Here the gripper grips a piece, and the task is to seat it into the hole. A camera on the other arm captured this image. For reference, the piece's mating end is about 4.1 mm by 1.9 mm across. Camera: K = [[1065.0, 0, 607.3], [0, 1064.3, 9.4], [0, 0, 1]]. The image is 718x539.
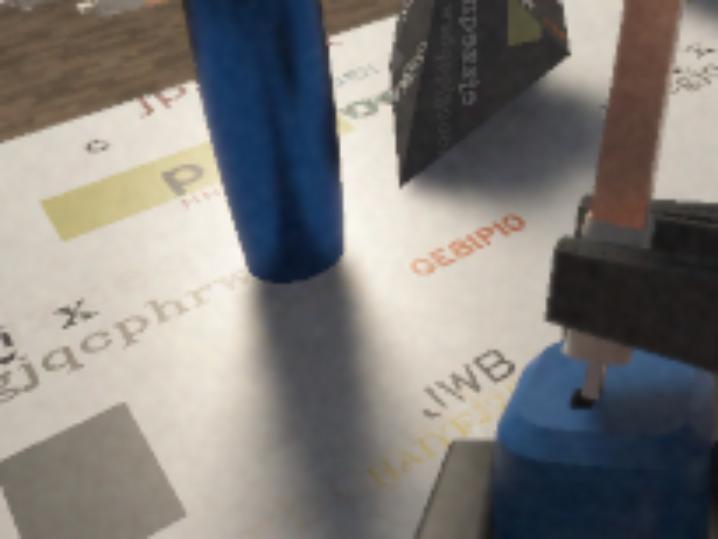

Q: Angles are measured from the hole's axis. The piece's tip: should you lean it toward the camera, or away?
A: away
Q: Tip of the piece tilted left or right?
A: Left
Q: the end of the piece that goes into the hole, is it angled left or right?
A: left
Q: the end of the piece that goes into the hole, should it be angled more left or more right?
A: right
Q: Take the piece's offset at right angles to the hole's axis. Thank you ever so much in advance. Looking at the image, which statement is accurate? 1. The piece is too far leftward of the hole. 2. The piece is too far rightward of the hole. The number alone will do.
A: 2
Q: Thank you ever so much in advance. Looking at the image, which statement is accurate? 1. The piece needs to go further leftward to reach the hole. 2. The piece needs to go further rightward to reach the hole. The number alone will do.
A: 1
